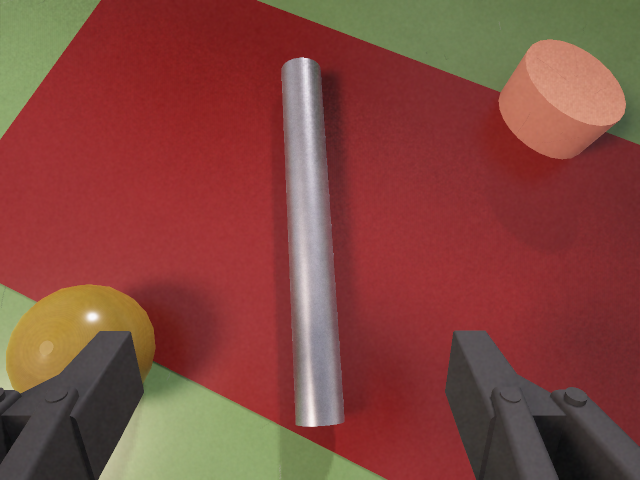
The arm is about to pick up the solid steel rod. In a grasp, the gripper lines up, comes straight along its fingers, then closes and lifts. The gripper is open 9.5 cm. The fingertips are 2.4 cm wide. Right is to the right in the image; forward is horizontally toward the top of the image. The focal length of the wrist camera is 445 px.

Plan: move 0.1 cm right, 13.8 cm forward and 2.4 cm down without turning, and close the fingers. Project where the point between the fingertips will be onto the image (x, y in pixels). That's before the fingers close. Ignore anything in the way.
(304, 39)

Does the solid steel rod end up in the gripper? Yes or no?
No

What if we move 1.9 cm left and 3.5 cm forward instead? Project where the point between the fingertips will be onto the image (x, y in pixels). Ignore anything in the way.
(236, 252)

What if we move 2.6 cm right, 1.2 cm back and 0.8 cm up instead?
(383, 405)

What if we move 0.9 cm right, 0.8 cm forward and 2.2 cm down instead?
(322, 340)

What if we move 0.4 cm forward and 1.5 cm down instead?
(296, 352)

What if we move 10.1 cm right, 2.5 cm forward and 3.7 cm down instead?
(555, 298)

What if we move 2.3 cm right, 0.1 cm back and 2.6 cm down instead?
(360, 365)

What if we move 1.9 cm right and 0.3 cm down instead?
(353, 363)
